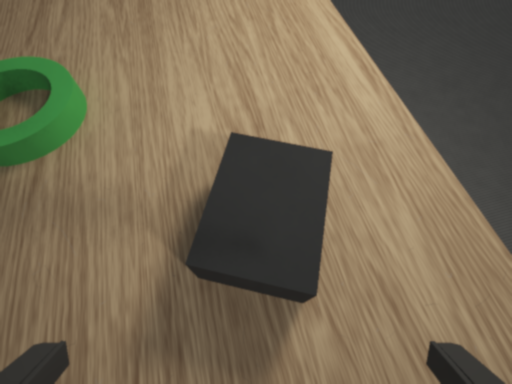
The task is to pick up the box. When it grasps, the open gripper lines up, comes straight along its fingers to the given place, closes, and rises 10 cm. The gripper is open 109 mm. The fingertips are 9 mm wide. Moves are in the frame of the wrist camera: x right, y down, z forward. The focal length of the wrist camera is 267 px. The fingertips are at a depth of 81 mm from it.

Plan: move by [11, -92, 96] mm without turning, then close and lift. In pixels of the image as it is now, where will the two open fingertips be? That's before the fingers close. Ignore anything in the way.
[187, 126] and [351, 128]

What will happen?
The fingers miss it, and close on air.

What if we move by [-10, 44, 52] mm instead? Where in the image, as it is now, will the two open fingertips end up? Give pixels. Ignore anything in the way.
[121, 377] and [341, 377]

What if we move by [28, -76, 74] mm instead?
[206, 143] and [393, 145]
